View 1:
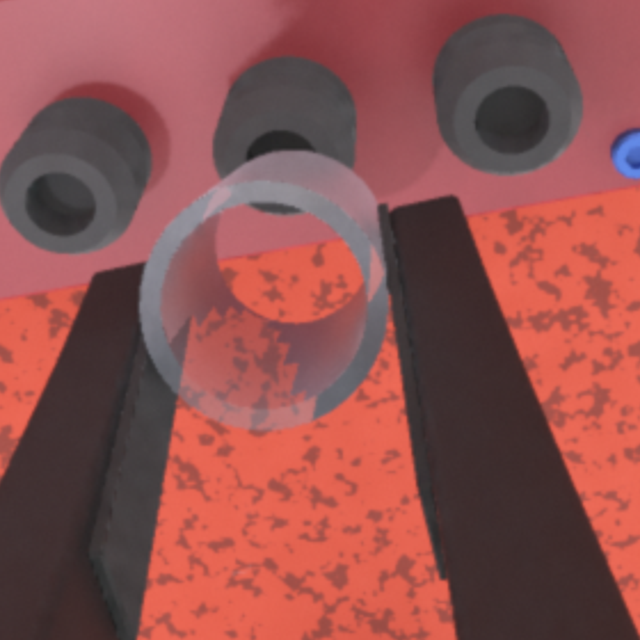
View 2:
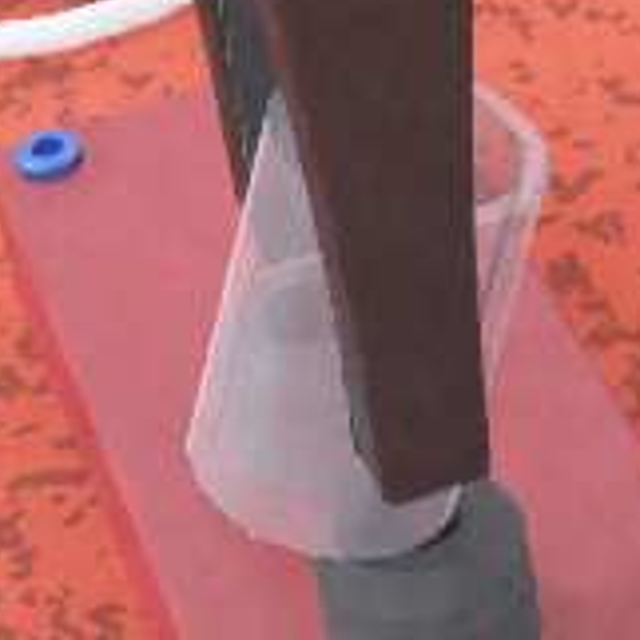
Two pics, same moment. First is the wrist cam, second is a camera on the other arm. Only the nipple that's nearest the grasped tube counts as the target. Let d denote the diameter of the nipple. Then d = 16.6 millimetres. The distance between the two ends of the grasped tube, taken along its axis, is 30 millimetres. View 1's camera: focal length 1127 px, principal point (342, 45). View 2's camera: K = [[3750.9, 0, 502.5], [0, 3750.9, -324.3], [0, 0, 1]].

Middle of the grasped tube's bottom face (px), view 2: (322, 468)

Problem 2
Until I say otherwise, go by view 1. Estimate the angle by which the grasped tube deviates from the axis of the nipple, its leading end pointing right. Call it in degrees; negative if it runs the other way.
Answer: 4

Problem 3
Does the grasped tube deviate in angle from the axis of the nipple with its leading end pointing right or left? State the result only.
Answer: Right
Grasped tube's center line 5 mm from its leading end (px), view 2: (336, 415)
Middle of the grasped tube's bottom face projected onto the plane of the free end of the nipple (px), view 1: (298, 211)

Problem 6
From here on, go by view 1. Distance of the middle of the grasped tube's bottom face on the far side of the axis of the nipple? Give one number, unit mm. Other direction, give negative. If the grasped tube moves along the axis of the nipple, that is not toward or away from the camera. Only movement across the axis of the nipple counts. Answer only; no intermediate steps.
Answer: 5.7

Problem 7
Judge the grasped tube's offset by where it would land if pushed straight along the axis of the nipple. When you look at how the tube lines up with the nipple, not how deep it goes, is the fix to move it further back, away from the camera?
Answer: No
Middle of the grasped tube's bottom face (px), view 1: (293, 244)
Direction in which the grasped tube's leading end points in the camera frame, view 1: [0.04, 0.01, 1.00]
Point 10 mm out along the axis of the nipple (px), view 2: (395, 411)
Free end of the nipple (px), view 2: (413, 512)
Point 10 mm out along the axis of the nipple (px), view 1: (274, 205)
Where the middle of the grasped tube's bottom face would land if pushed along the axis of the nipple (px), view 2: (337, 543)
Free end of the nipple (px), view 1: (281, 163)

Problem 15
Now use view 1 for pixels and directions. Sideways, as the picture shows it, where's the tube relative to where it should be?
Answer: Too far right

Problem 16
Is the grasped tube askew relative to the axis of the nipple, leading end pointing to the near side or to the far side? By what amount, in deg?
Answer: Far side, 20°

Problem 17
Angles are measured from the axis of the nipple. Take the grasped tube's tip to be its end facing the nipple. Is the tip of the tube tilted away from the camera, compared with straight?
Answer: Yes
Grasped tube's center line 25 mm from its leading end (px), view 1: (269, 292)
